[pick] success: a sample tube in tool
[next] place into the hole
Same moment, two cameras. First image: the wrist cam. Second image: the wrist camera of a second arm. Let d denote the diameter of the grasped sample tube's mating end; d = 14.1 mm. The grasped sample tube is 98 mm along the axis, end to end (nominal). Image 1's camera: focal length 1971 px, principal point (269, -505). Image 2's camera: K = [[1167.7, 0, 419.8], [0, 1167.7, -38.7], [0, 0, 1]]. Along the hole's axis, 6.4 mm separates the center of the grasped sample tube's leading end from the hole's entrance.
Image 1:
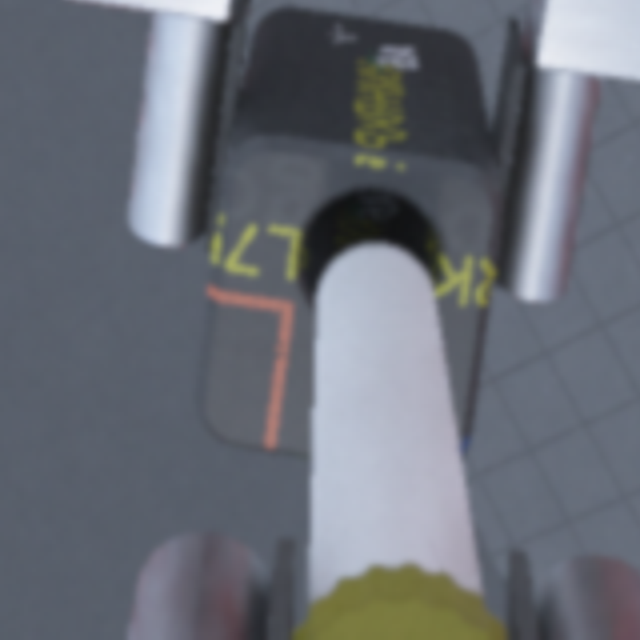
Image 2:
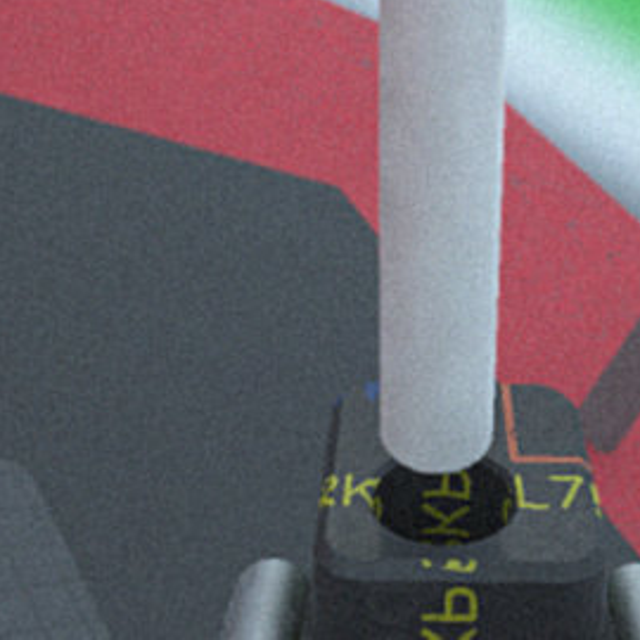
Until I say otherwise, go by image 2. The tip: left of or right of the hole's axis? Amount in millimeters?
Left, 0.9 mm
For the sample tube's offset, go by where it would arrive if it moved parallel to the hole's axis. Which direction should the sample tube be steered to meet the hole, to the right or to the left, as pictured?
It should be steered to the right.
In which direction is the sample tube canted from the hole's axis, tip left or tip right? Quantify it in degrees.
Left, 0.1 degrees
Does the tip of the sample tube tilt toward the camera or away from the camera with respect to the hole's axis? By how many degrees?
Away, 7.8 degrees
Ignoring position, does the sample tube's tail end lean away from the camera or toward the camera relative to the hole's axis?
Toward
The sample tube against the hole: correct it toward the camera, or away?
toward the camera
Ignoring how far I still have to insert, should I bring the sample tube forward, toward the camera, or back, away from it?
I should bring it forward.
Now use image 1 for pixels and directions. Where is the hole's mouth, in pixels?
(371, 261)
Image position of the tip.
(376, 302)
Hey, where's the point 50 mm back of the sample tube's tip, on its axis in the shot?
(386, 463)
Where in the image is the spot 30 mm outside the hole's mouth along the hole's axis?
(371, 378)
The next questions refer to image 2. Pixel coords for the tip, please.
(436, 437)
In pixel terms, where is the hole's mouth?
(442, 493)
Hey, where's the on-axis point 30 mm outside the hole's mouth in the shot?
(446, 270)
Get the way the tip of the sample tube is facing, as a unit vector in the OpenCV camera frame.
[-0.01, 0.95, 0.33]
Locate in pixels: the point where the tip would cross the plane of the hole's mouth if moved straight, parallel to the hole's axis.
(435, 482)
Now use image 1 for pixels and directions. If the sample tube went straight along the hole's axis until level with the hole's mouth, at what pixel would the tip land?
(376, 280)
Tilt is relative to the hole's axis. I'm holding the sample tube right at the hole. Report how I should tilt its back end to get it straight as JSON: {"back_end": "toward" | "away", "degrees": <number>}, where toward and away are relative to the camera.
{"back_end": "away", "degrees": 7.7}
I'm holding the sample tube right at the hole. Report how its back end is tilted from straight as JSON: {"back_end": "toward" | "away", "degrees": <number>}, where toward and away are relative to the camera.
{"back_end": "toward", "degrees": 7.7}
